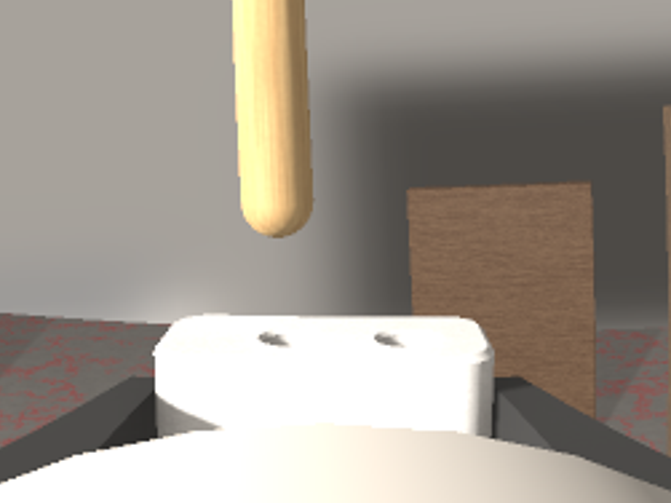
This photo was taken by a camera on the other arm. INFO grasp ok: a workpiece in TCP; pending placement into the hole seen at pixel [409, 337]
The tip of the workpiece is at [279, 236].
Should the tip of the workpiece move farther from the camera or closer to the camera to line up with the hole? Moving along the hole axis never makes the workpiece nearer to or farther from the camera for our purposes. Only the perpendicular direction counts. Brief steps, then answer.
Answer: Tip at [279, 236], hole at [409, 337]
Gap along the axis ≈ 21.4 mm
Pushed straight in, it lands at [280, 387]
Its miss has a component of 49.6 px closer to the camera
Scale that way ≈ 1.85 px/mm
Offset = 49.6 / 1.85 = 26.8 mm
Answer: Farther

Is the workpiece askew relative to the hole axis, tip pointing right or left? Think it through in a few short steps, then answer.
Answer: Tip at [279, 236]
30 mm back along its center line: [268, 13]
If it were straight, that would be at [278, 13]
The difference has a component of 9.7 px left
At about 7.44 px/mm, that's 9.7 / 7.44 = 1.3 mm
Its rear end leans asin(1.3 / 30) = 2° that way, so its tip points right
Answer: Right

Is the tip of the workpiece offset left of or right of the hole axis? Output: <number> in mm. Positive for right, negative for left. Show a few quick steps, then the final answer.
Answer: Tip at [279, 236], hole at [409, 337]
Gap along the axis ≈ 21.4 mm
Pushed straight in, it lands at [280, 387]
Its miss has a component of 127.9 px left
Scale that way ≈ 6.62 px/mm
Offset = 127.9 / 6.62 = 19.3 mm
Answer: -19.3

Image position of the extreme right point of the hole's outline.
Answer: [440, 337]

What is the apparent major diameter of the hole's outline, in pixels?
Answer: 62

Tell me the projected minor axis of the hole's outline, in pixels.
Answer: 16

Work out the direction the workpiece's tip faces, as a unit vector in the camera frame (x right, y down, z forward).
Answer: [0.04, 1.00, -0.01]

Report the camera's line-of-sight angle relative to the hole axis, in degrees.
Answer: 75
